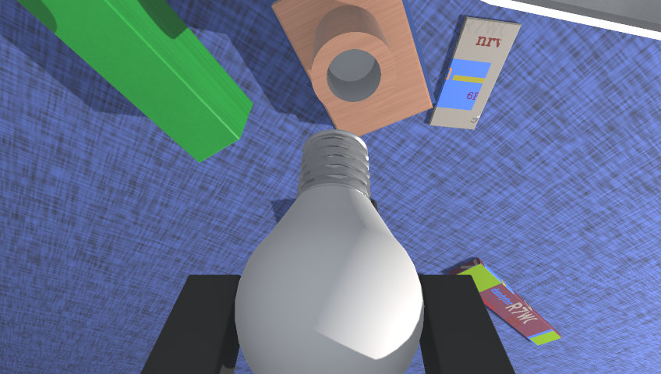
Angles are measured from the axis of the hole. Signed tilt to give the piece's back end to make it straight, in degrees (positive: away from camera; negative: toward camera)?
-12°
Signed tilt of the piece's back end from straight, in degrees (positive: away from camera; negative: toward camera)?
+12°
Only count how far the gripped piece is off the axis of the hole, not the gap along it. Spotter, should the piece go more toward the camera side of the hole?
Yes
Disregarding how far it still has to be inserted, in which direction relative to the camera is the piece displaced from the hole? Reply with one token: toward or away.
away
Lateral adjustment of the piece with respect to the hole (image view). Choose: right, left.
Right
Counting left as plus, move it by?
-7 mm
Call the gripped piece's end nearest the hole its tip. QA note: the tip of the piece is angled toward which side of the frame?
Right
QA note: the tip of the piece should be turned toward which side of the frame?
Left
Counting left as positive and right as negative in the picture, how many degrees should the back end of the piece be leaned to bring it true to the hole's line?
-4°
